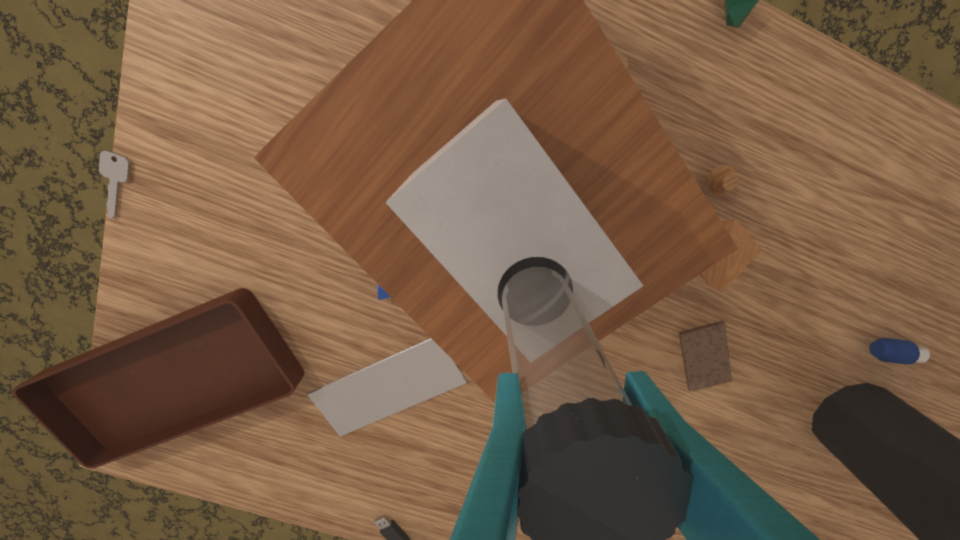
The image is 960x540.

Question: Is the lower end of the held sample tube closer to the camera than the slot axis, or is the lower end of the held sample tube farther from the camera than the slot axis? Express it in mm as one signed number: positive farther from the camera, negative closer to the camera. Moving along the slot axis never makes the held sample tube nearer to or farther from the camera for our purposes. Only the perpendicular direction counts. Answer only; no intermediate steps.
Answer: 1.0
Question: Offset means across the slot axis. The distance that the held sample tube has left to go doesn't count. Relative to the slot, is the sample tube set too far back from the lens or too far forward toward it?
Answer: Too far back from the lens, 1.0 mm.
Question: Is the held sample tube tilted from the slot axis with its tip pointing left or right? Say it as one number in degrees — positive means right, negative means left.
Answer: -0.3
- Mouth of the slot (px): (535, 292)
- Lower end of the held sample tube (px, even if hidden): (535, 297)
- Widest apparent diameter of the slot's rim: 76 px
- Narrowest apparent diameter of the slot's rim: 68 px
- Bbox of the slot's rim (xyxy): [497, 256, 572, 325]
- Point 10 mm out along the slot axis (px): (538, 304)
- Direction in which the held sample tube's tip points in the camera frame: [-0.02, -0.36, 0.93]
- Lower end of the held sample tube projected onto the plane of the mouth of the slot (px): (534, 295)
